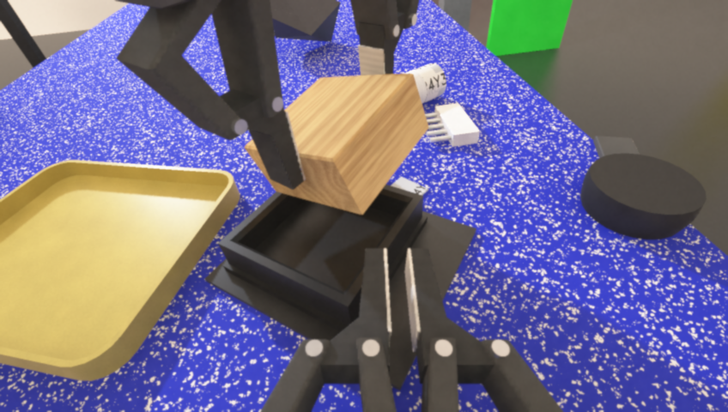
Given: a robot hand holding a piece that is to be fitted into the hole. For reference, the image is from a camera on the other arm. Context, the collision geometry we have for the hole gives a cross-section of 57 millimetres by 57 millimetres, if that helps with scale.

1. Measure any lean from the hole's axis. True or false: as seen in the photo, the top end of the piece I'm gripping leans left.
True
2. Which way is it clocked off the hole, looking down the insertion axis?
Clockwise
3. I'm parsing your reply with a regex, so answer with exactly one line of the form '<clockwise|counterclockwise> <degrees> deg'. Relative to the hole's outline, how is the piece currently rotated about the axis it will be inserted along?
clockwise 6 deg
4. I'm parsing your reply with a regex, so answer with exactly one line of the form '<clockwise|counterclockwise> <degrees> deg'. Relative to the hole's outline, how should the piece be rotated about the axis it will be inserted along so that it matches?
counterclockwise 6 deg
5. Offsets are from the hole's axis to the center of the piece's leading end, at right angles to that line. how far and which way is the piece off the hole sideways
16 mm right
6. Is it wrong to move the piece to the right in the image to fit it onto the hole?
Yes
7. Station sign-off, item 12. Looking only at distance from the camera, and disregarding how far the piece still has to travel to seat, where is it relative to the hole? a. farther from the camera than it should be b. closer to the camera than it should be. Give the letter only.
a
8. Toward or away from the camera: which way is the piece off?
Away from the camera
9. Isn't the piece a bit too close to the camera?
No
